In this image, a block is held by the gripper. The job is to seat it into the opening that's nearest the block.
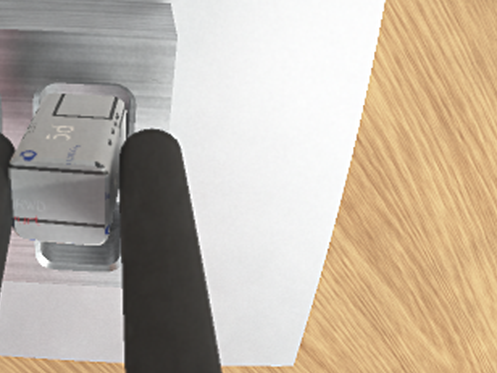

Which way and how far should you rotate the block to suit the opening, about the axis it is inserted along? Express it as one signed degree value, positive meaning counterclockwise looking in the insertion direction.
-2°

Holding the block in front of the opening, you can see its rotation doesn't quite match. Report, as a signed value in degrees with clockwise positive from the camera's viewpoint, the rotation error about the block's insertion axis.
-2 degrees

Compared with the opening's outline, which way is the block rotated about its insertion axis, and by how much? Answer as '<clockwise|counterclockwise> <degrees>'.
counterclockwise 2

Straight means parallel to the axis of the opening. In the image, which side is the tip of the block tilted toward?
Right

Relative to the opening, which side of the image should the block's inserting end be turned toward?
Left

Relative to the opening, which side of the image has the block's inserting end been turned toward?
Right

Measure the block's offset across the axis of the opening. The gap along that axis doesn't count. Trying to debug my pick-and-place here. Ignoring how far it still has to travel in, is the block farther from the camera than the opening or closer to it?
Closer

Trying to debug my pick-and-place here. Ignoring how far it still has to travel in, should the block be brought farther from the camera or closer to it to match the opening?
Farther
